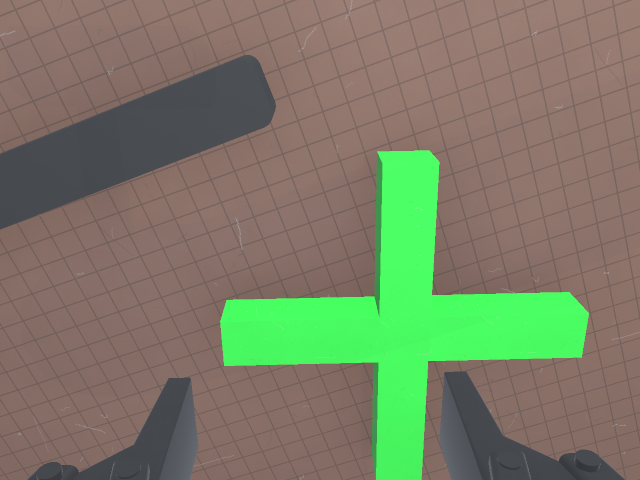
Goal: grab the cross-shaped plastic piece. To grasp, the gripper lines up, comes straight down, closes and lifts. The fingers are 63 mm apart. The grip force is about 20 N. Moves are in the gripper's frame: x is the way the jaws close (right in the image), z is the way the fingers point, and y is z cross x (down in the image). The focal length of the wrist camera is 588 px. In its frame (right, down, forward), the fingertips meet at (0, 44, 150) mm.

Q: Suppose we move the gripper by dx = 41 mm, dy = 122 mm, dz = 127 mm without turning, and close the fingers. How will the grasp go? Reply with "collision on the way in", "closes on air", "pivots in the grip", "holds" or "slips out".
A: holds

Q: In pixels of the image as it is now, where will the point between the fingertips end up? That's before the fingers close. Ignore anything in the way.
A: (396, 449)

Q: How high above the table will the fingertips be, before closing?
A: 9 mm
